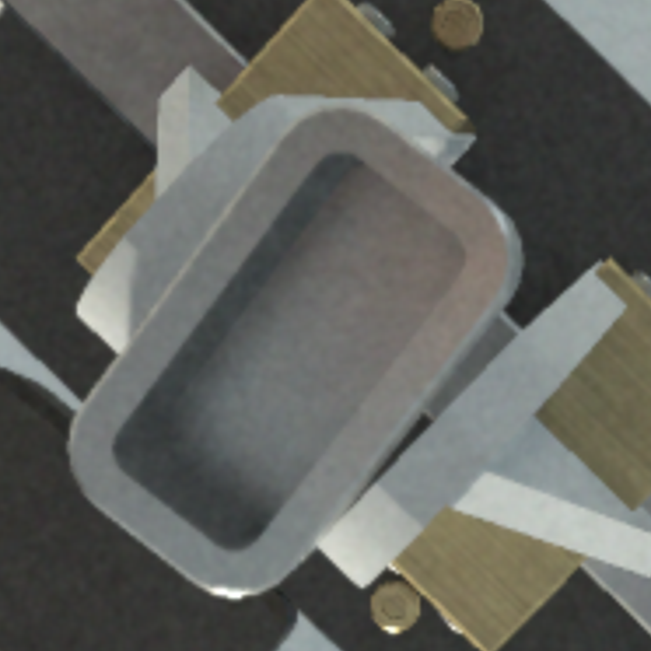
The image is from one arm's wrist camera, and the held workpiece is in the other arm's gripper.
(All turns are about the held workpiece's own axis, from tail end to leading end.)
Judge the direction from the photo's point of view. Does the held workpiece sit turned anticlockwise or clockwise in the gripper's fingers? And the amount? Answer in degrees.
6 degrees anticlockwise
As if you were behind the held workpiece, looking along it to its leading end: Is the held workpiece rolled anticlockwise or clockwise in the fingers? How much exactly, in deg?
6 degrees clockwise
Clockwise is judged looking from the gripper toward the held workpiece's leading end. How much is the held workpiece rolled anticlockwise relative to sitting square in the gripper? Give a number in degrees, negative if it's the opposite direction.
-6
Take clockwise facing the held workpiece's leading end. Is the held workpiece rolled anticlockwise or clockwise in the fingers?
Anticlockwise
